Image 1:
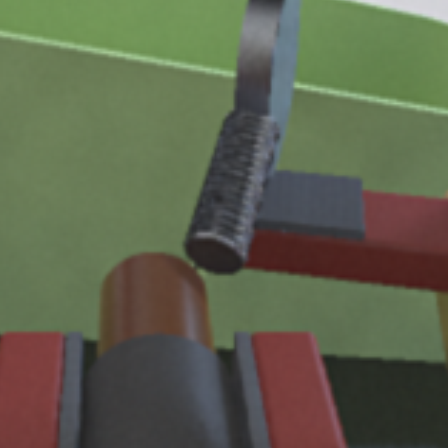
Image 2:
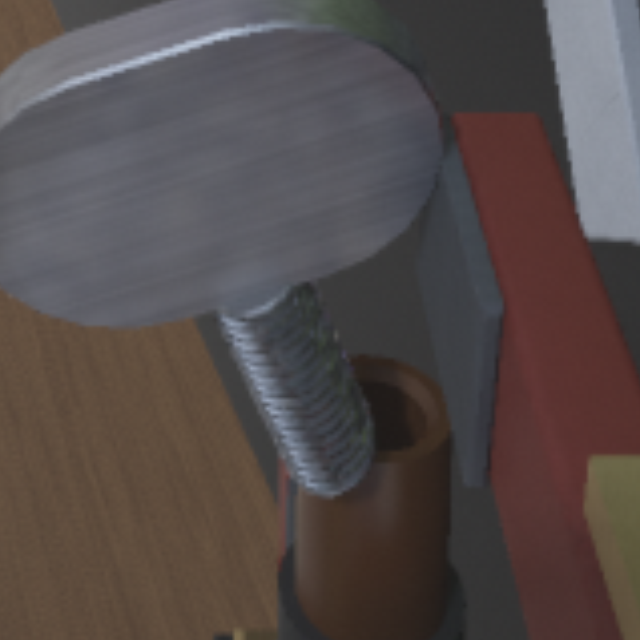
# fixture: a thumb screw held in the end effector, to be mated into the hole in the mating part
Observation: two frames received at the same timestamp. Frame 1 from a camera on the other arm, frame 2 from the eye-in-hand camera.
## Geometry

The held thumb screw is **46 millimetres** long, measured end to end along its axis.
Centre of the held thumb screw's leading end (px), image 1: (213, 256)
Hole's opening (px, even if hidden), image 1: (153, 298)
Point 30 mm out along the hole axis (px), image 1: (147, 171)
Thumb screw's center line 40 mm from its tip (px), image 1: (277, 39)
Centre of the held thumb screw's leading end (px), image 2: (332, 447)
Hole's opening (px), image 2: (375, 406)
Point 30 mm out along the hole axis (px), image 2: (382, 65)
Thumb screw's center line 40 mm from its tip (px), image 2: (171, 93)
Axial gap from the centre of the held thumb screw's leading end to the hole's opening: 1.8 mm
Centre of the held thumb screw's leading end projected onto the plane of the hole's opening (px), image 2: (331, 469)
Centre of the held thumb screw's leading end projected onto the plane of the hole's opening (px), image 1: (214, 265)
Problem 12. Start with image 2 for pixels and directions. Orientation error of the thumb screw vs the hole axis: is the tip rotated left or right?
Right
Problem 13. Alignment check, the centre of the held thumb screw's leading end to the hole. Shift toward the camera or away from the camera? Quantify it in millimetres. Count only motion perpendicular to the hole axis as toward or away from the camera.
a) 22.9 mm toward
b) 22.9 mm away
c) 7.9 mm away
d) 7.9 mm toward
c
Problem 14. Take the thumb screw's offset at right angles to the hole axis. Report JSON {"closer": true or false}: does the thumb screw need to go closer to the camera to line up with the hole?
{"closer": false}
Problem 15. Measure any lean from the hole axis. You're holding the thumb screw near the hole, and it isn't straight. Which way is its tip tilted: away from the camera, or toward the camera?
away
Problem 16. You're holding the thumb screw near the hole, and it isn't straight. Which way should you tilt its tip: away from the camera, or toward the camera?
toward
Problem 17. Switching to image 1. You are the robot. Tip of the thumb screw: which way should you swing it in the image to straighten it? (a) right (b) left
a
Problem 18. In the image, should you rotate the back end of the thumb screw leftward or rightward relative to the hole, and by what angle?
Leftward, 20°
